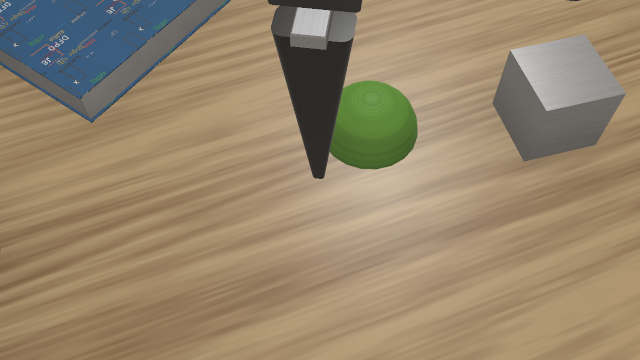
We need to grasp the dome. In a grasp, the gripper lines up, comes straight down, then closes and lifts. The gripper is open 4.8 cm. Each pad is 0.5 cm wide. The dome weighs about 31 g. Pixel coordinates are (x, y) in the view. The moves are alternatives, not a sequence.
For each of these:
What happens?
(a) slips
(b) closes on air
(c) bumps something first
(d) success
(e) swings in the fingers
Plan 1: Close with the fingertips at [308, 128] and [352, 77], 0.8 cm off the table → a
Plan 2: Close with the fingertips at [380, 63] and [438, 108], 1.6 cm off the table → b
